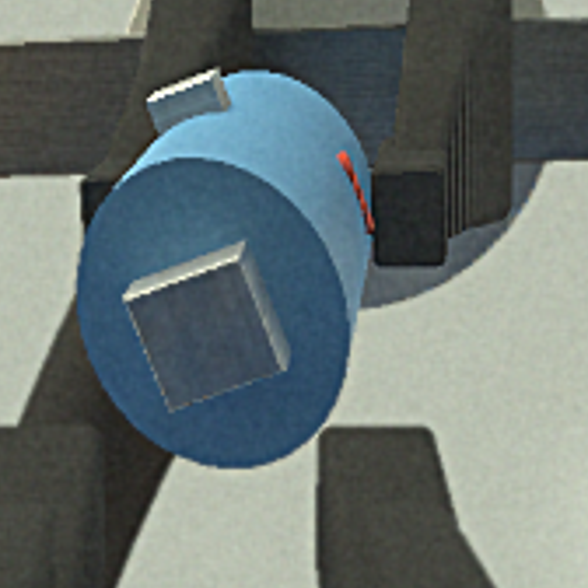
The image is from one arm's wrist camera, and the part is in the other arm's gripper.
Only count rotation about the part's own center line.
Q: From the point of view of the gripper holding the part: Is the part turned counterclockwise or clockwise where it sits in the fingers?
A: clockwise
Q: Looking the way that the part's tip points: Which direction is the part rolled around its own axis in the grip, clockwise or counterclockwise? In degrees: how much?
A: clockwise, 19°
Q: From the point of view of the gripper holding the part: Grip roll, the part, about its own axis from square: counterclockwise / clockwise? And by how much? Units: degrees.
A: clockwise, 19°
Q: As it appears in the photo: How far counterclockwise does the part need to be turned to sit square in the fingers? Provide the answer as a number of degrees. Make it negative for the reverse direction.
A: -19
